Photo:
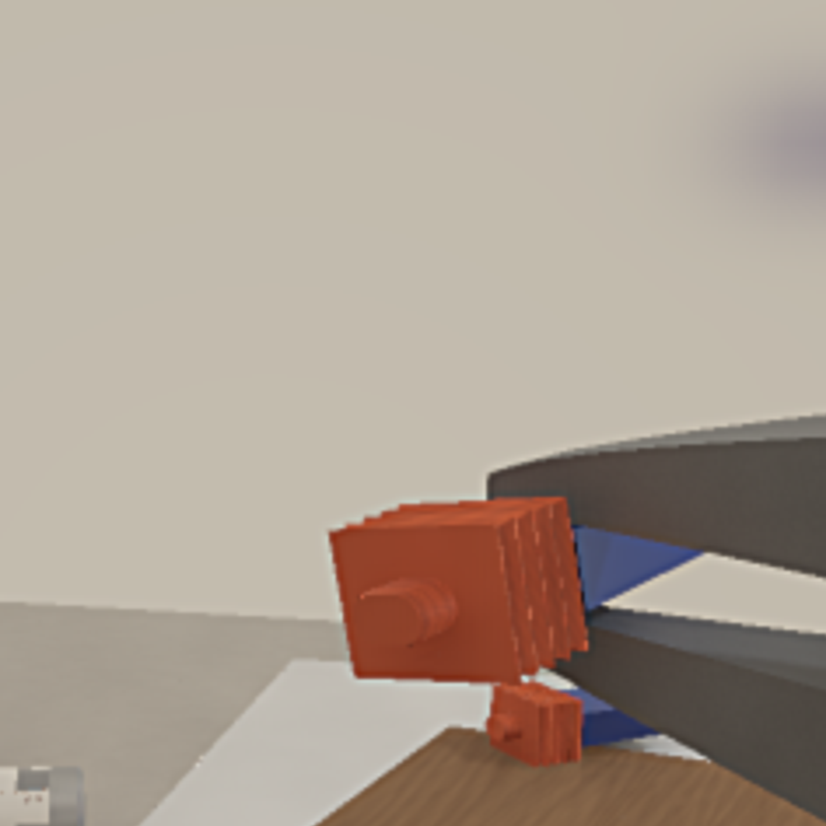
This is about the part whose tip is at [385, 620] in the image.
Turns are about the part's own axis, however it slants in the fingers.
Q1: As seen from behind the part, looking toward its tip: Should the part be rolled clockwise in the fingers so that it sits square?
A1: No

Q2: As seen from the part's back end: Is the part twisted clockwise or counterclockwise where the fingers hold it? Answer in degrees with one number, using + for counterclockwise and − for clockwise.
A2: -9
